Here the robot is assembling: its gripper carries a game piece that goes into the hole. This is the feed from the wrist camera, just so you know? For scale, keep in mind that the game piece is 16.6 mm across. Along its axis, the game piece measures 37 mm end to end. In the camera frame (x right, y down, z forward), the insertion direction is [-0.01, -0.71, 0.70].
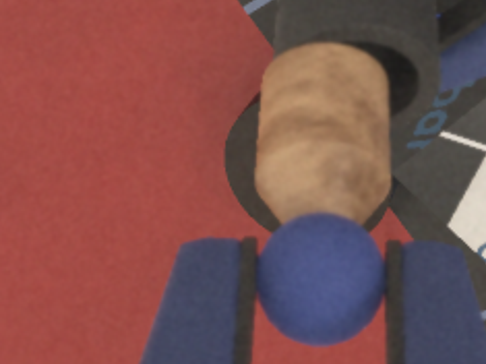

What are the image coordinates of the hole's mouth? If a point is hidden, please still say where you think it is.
[356, 84]
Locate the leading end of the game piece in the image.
[325, 83]
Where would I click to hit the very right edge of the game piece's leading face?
[383, 83]
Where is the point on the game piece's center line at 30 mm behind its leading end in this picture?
[320, 282]
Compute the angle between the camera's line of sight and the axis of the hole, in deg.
49.0°
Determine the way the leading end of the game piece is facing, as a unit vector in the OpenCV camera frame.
[0.00, -0.71, 0.70]
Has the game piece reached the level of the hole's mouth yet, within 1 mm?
Yes
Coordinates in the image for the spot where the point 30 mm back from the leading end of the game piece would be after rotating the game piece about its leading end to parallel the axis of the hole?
[321, 282]
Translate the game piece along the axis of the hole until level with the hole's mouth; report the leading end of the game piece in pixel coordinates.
[325, 82]
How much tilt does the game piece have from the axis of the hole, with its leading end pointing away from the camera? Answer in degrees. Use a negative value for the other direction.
0.1
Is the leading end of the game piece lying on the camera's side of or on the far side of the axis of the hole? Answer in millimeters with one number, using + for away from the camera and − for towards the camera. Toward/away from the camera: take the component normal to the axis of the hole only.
-0.4
